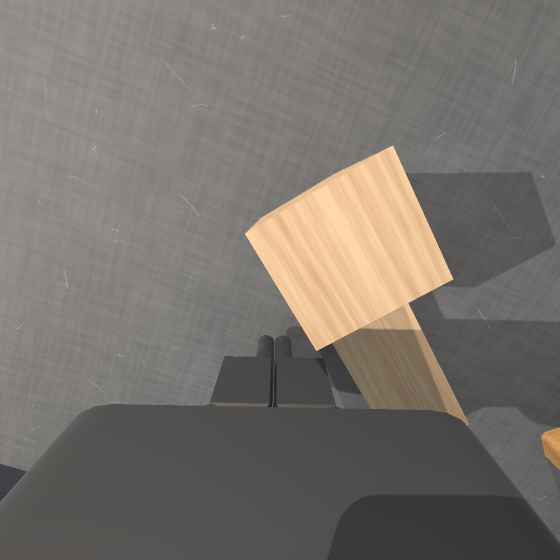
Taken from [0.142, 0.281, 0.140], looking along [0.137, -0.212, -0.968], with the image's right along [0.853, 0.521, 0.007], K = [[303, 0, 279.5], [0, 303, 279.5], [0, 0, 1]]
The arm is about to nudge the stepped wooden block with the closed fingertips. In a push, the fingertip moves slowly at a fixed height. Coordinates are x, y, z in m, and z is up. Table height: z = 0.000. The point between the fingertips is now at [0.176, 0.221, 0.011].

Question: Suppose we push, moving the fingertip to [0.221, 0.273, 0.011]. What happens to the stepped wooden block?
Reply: It slides, and turns counterclockwise by about 45° (seen from above).

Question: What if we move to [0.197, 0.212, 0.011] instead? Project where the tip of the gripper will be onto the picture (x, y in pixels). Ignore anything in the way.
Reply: [302, 388]

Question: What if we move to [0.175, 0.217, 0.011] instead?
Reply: [268, 359]

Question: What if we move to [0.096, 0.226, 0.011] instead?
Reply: [119, 255]
